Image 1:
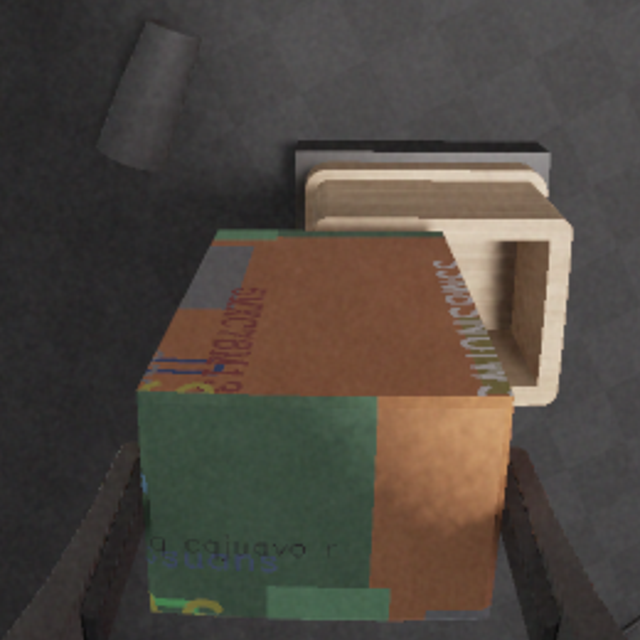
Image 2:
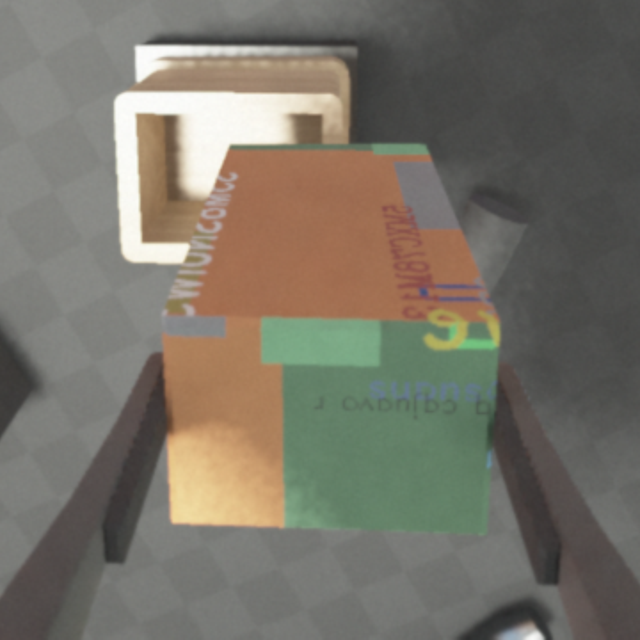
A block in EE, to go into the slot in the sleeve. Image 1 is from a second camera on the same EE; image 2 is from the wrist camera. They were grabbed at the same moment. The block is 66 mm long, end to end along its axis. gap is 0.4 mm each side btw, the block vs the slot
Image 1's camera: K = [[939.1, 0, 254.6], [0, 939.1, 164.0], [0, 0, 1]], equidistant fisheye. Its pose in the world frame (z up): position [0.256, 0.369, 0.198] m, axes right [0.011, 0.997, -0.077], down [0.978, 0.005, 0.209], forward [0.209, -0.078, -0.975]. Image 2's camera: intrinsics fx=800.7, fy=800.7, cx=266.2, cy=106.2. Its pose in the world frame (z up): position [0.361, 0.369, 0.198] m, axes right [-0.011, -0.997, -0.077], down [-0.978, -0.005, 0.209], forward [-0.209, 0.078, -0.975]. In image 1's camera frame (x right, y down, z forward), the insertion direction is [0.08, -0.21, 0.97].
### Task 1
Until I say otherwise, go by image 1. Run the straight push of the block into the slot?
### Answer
No. Swing the block's tail end 2° away from the camera, pivoting on its tip. Shift the block 18 mm right and 7 mm away from the camera. Then guide it straight in.
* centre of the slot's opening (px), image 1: (440, 316)
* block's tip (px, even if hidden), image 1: (329, 308)
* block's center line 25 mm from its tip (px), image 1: (327, 365)
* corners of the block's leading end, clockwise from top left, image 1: (224, 233), (436, 235), (430, 378), (227, 375)
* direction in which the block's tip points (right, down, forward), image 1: [0.09, -0.17, 0.98]
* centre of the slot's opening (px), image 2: (229, 180)
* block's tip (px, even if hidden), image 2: (326, 209)
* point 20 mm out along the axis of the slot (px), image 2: (214, 215)
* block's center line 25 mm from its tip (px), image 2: (326, 268)
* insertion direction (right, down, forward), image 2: [0.08, -0.21, 0.97]
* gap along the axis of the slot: 6 mm
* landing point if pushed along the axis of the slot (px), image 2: (326, 199)
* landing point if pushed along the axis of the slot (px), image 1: (329, 295)
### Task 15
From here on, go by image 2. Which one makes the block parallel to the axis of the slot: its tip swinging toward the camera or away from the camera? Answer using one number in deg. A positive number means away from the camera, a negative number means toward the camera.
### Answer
2
